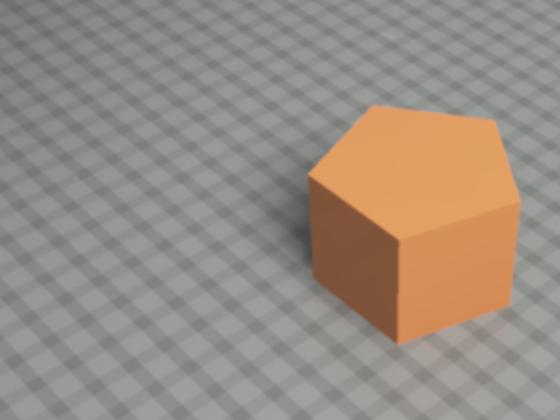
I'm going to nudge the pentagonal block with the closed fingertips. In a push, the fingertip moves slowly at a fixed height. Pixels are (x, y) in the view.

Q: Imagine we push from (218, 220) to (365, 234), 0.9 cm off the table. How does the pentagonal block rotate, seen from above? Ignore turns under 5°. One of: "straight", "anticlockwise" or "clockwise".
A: straight

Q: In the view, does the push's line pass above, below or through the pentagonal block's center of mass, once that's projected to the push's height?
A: Through it

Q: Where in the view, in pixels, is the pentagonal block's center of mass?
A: (417, 219)

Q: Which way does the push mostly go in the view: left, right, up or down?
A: right
